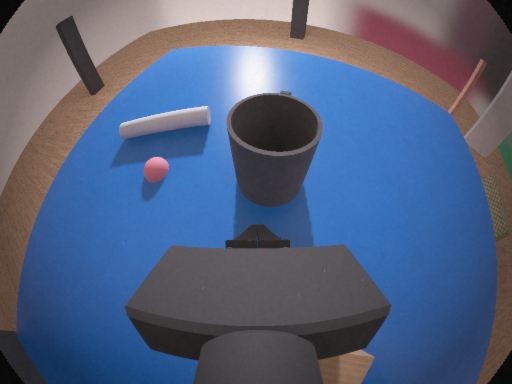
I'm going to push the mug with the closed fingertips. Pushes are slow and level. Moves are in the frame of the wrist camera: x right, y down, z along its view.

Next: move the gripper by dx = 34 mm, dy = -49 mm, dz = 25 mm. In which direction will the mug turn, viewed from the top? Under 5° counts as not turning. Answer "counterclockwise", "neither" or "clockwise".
counterclockwise
